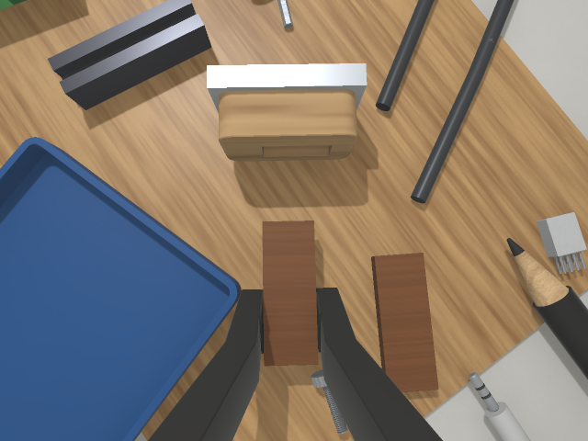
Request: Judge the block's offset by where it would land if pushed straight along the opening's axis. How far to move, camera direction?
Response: 2 mm toward the camera.

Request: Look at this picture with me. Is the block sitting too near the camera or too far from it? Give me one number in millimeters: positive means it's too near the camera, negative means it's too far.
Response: -2 mm

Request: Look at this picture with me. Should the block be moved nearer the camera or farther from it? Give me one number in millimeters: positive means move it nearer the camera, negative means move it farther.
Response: +2 mm

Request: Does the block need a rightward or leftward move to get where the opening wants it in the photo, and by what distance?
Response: Rightward, 3 mm

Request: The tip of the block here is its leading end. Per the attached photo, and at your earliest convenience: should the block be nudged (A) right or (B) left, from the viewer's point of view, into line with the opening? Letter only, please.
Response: A
